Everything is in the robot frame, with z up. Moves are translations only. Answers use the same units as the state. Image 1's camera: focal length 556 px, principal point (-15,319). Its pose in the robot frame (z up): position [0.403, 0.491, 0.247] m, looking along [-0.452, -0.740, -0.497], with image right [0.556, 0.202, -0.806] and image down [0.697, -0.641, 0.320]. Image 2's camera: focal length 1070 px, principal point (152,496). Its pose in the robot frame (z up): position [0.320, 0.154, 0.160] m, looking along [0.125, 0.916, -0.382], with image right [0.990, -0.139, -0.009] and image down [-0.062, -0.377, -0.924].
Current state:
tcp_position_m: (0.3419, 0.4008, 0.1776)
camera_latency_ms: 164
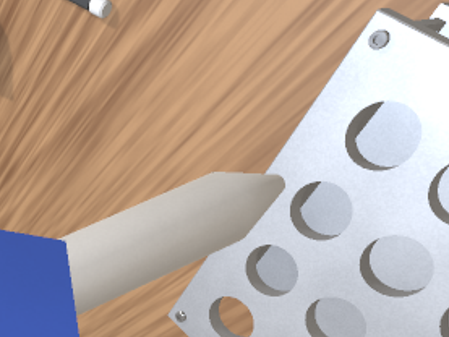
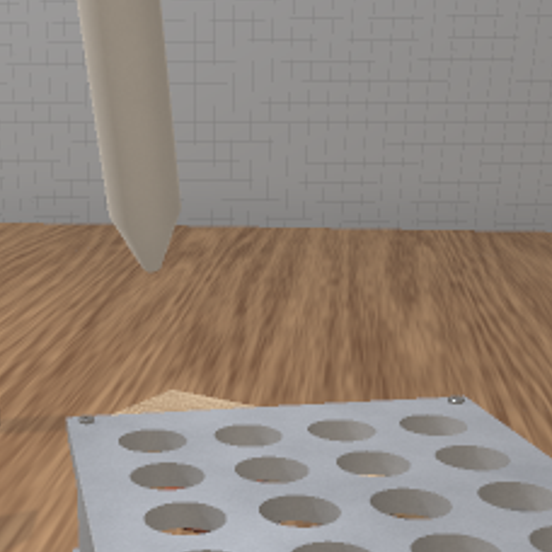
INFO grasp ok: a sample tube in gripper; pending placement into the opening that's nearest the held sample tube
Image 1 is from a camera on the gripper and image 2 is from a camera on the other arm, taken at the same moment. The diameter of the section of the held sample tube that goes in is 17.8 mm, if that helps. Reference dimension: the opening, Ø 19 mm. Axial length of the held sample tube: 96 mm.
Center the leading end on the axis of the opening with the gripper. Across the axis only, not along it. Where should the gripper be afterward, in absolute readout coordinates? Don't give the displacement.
(0.3422, 0.4053, 0.1776)
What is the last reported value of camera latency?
164 ms
